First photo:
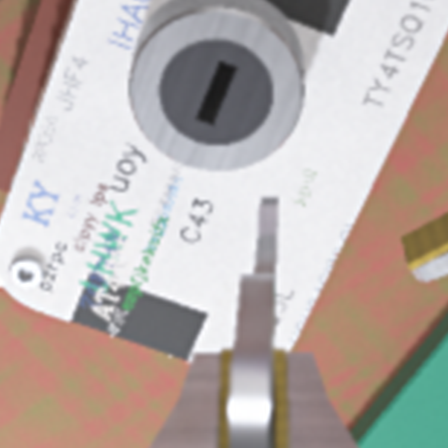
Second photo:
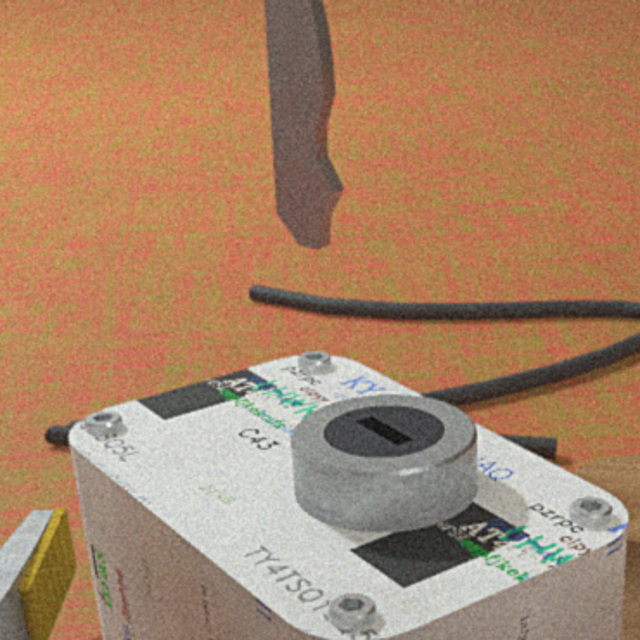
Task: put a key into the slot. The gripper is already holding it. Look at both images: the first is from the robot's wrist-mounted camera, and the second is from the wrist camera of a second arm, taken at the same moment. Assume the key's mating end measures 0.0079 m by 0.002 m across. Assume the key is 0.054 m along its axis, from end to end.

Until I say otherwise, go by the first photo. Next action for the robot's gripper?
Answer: Twist the key 22 degrees clockwise, as seen from its rear end. Shift the key 6.8 mm to the left and 2.8 mm nearer to the camera. Then guide it straight in.
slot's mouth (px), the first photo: (216, 93)
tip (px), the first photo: (269, 206)
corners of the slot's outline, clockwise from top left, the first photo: (219, 60), (238, 67), (213, 125), (195, 119)
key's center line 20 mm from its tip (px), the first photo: (263, 297)
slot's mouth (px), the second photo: (384, 430)
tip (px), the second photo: (314, 245)
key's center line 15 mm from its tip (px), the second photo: (308, 95)
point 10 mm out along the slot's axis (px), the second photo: (380, 349)
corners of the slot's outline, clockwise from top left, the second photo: (355, 421), (372, 416), (413, 440), (396, 445)
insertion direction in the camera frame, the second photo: [0.01, 0.87, 0.49]
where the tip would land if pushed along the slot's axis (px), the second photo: (328, 447)
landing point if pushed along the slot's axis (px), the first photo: (271, 117)
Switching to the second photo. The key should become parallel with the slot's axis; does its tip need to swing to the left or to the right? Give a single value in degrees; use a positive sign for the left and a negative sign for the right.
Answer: -1
